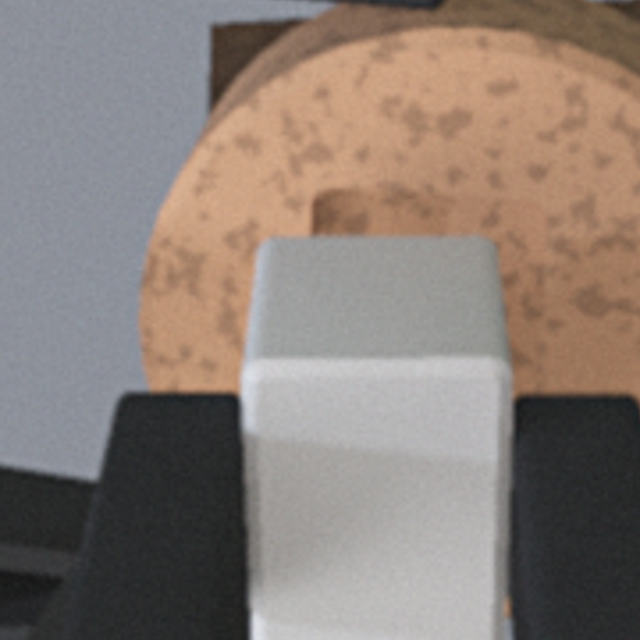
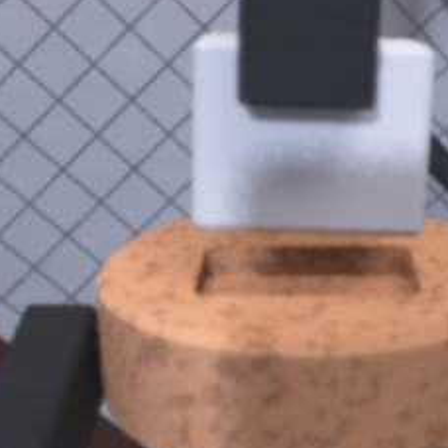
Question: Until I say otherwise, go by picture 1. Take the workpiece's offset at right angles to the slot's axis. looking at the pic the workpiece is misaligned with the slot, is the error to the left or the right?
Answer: to the left
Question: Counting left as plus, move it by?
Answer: -3 mm
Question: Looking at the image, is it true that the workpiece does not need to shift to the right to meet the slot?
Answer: No
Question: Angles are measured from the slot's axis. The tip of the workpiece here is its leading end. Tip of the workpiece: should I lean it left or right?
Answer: Right.
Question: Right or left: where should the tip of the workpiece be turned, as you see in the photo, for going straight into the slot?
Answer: right
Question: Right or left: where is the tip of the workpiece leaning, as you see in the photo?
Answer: left
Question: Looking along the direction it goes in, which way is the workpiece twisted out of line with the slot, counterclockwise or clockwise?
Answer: It's twisted 2° counterclockwise out of line.
